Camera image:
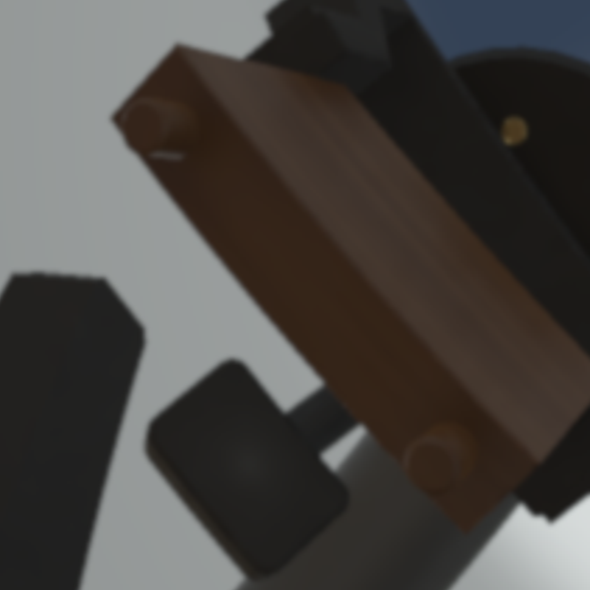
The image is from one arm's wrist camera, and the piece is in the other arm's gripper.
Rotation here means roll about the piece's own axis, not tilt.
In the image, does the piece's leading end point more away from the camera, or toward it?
toward
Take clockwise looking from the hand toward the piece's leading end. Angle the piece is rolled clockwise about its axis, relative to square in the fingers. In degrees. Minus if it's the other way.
6.5
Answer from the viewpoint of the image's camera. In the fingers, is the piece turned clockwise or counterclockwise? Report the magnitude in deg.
6.5 deg counterclockwise
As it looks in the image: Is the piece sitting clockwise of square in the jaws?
no
